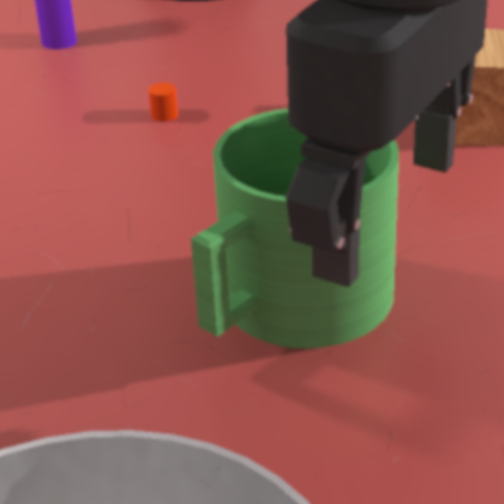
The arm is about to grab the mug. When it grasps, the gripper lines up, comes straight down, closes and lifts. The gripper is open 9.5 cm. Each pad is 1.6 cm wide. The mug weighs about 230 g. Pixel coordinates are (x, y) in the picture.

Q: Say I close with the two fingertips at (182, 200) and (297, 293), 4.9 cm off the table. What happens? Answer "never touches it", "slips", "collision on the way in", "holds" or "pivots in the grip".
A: holds
